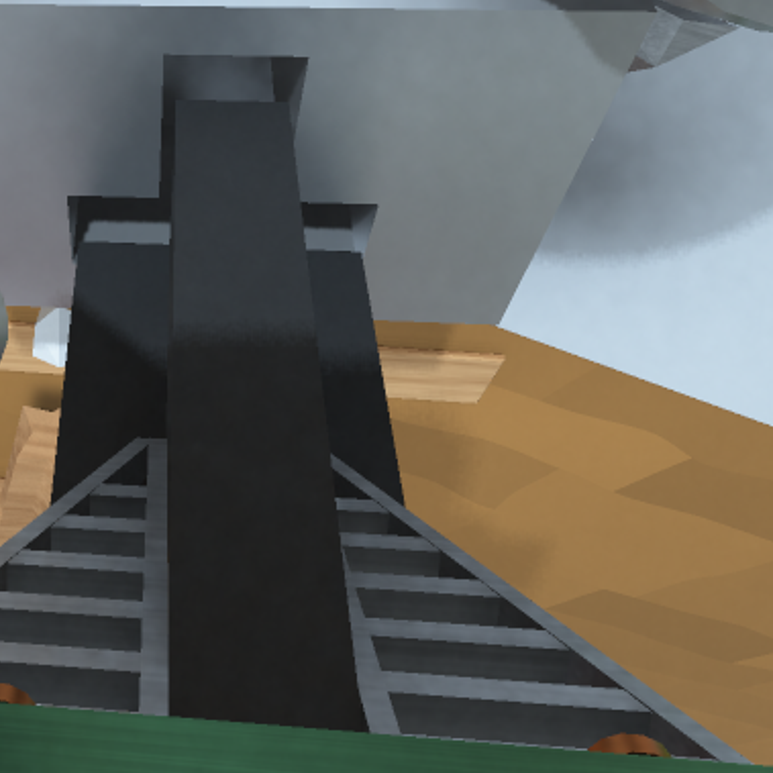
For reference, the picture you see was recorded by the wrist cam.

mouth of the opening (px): [223, 175]
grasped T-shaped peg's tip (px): [221, 207]
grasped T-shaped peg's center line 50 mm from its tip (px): [233, 549]
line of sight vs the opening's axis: 49 degrees
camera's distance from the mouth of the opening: 13.7 cm
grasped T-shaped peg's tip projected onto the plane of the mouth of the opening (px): [220, 197]
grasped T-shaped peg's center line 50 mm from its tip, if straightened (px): [232, 566]
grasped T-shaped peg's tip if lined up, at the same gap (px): [223, 185]
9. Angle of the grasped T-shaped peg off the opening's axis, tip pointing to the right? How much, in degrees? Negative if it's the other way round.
0
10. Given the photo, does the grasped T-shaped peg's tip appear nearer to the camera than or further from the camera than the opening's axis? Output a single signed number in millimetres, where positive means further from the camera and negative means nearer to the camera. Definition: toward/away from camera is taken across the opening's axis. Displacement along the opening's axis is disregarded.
4.7
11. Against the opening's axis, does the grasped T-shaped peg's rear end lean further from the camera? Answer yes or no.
no
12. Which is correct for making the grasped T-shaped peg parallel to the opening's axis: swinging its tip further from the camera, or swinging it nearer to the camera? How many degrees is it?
nearer, 5 degrees
